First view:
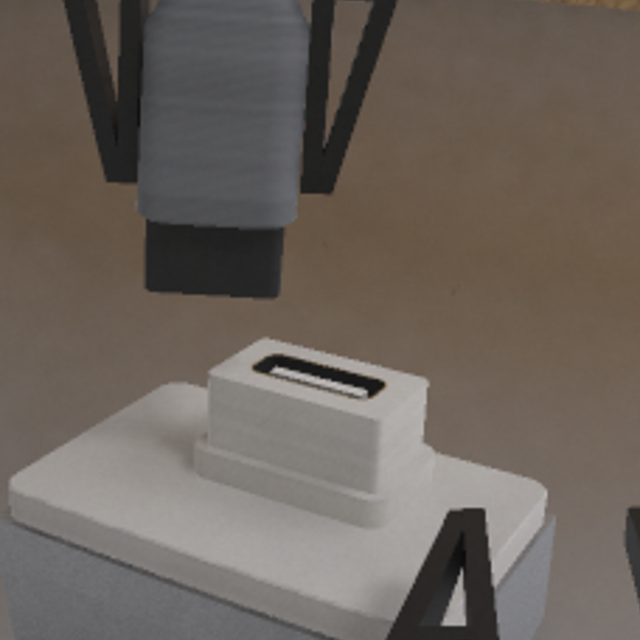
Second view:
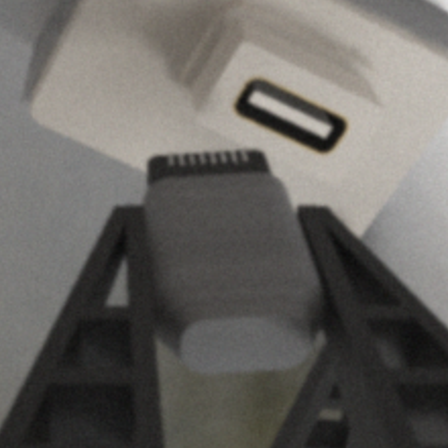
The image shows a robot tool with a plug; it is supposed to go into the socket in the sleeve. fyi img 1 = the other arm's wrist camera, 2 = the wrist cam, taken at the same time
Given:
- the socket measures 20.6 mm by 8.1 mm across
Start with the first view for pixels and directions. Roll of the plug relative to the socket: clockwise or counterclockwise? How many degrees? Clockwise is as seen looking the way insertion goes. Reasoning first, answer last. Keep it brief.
Across its tip, its midline runs from [145, 283] to [279, 291]
Matched to the socket, that would run from [157, 272] to [270, 303]
So it's rolled about 30° counterclockwise
Final answer: counterclockwise, 30 degrees

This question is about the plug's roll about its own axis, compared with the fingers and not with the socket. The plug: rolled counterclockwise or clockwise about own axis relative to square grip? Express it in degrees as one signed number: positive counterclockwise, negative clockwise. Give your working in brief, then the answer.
Across its tip, its midline runs from [145, 283] to [279, 291]
Square in the fingers, that would run from [145, 281] to [279, 292]
So it's rolled about 3° counterclockwise
Final answer: 3

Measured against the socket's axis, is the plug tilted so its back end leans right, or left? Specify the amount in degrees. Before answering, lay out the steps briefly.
Tip at [212, 287]
30 mm back along its center line: [224, 85]
If it were straight, that would be at [217, 84]
The difference has a component of 6.9 px right
At about 7.2 px/mm, that's 6.9 / 7.2 = 1.0 mm
Its back end leans asin(1.0 / 30) = 2° that way, so its tip points left
Final answer: right, 2 degrees

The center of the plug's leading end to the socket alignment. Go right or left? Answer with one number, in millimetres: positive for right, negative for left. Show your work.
Tip at [212, 287], socket at [318, 376]
Gap along the axis ≈ 14.6 mm
Pushed straight in, it lands at [211, 378]
Its miss has a component of 107.1 px left
Scale that way ≈ 6.57 px/mm
Offset = 107.1 / 6.57 = 16.3 mm
Final answer: 16.3

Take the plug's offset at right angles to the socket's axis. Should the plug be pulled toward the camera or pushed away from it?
pushed

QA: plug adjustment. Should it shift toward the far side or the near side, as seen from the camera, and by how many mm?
Far side, 1.9 mm

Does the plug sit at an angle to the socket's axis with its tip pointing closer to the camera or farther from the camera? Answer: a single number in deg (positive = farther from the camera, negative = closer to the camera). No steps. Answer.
1

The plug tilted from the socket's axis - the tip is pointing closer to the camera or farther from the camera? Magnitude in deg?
farther, 1 degree
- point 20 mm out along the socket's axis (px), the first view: [324, 251]
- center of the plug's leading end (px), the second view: [206, 170]
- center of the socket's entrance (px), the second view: [291, 116]
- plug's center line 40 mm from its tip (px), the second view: [241, 323]
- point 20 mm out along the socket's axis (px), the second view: [310, 171]
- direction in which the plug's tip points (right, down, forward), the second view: [-0.02, -0.46, 0.89]
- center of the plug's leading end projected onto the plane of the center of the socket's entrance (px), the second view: [199, 130]

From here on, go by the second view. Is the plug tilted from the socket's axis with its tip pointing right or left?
left
